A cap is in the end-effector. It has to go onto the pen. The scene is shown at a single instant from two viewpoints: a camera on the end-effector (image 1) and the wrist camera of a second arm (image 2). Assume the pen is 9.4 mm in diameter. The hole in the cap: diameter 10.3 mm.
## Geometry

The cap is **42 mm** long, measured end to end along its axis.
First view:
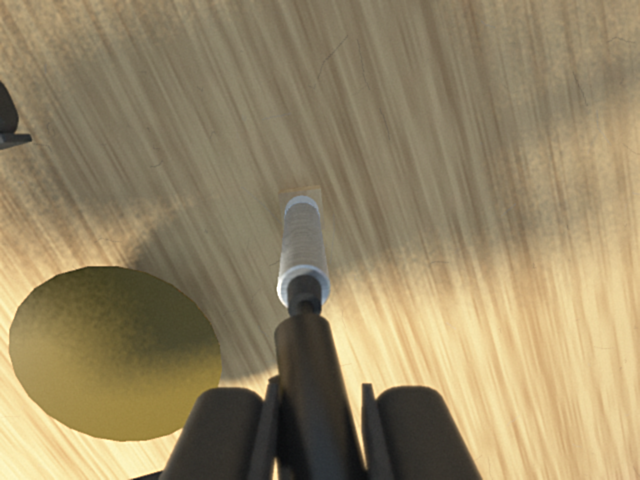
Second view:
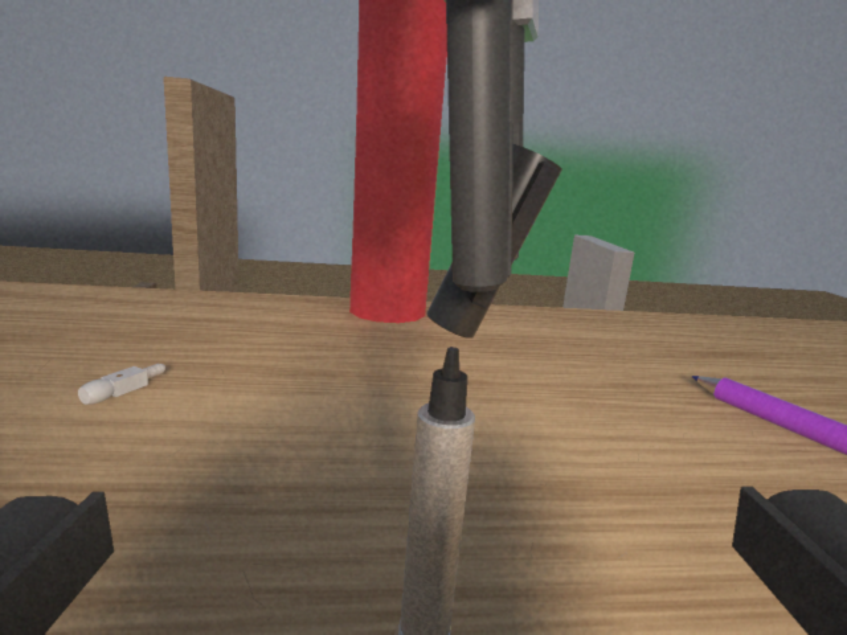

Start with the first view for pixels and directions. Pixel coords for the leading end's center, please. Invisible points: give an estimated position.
(302, 331)

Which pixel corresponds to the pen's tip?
(305, 322)

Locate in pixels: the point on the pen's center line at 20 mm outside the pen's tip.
(306, 377)

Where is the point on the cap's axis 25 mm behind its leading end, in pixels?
(323, 445)

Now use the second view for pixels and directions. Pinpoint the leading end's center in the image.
(449, 325)

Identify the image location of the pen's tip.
(453, 348)

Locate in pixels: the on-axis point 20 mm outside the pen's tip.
(461, 266)

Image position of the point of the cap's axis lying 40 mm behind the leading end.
(532, 165)

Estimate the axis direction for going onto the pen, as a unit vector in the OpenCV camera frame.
[-0.08, 0.95, 0.29]

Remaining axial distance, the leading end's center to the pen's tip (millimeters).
6 mm

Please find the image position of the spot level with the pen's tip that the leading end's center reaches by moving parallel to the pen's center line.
(447, 349)

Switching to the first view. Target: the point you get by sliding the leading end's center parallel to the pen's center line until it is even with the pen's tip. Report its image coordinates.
(302, 317)

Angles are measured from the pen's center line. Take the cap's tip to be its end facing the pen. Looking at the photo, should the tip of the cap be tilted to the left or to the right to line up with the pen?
To the right.

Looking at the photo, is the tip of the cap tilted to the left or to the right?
To the left.

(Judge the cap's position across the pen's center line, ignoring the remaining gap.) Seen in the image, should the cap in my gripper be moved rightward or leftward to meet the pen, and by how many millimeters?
Rightward, 1 mm

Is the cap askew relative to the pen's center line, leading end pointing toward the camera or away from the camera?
toward

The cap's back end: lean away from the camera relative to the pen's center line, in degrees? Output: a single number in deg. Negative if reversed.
20

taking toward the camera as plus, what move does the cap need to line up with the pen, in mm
-1 mm
